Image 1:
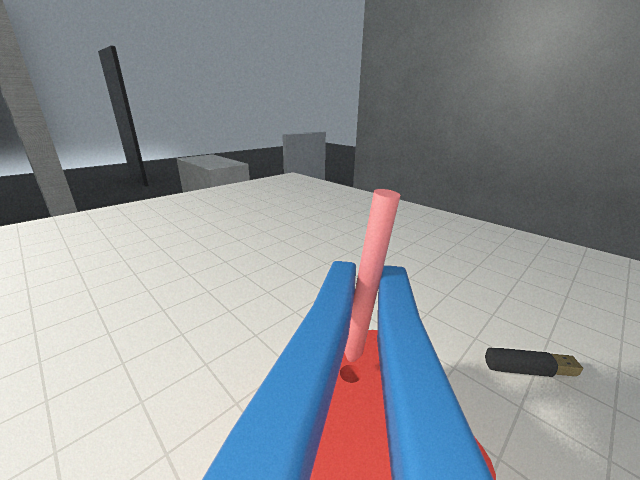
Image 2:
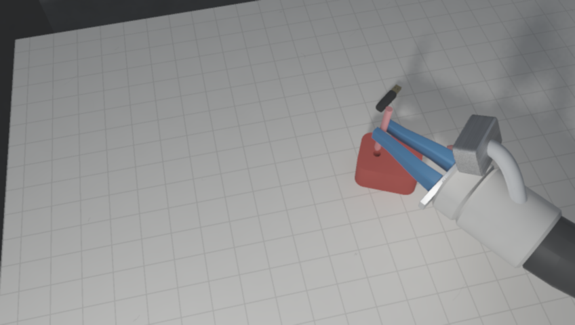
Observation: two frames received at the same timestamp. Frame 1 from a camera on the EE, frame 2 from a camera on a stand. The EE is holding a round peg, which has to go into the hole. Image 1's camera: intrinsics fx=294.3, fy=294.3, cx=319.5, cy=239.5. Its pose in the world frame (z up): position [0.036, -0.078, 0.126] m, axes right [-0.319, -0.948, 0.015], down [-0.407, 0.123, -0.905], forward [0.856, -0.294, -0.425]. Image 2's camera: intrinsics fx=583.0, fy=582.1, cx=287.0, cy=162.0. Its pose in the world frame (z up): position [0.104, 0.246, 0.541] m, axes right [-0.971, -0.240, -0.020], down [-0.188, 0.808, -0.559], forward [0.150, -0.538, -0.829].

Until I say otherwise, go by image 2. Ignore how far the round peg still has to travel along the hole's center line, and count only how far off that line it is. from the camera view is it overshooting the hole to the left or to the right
to the left
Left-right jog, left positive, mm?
-0.8 mm
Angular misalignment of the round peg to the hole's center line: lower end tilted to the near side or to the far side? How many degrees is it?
near side, 4 deg
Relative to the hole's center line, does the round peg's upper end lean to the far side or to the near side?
far side
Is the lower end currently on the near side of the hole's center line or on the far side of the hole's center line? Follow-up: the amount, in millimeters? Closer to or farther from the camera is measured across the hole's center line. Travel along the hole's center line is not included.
far side, 0.4 mm
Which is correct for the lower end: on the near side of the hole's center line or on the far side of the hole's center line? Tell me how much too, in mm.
far side, 0.4 mm
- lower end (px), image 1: (351, 358)
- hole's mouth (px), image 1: (350, 373)
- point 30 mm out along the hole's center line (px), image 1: (355, 308)
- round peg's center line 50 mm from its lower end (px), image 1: (377, 237)
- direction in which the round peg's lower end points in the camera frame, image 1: [-0.10, 0.88, 0.46]
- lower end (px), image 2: (376, 149)
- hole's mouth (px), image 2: (376, 153)
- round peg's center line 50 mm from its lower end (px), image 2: (386, 118)
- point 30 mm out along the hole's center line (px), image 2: (380, 136)
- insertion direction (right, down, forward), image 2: [0.02, 0.56, 0.83]
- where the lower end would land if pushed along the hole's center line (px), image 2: (376, 153)
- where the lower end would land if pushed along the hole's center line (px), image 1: (350, 371)
